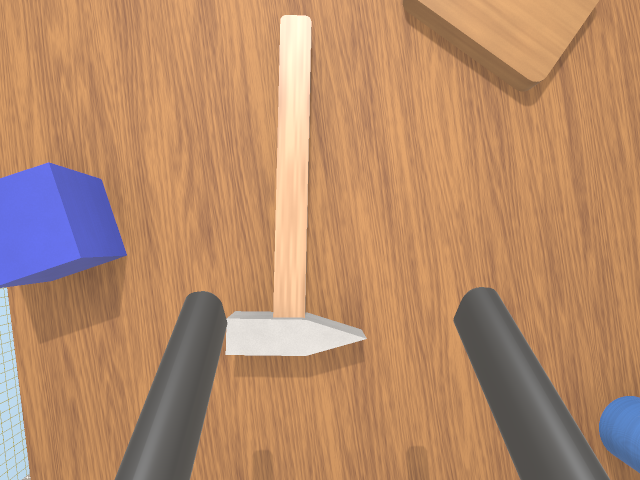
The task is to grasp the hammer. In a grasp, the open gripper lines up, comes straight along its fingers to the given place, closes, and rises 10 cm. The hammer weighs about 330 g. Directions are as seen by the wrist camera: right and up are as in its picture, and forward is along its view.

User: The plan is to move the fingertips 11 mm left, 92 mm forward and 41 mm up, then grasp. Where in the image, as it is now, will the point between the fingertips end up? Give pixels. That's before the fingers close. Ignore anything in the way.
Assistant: [314, 212]

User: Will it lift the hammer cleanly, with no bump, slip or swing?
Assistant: No

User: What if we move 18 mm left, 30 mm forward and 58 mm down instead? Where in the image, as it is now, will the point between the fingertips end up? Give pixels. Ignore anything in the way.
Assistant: [296, 422]

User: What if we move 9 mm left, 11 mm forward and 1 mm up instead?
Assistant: [317, 297]

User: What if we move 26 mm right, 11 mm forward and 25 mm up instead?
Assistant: [408, 235]

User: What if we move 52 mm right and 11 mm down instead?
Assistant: [489, 339]

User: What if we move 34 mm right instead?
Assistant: [437, 306]

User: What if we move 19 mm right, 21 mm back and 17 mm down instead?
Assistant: [412, 379]

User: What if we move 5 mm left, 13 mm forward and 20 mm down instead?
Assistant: [325, 350]

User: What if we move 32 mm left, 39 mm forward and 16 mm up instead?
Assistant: [269, 254]
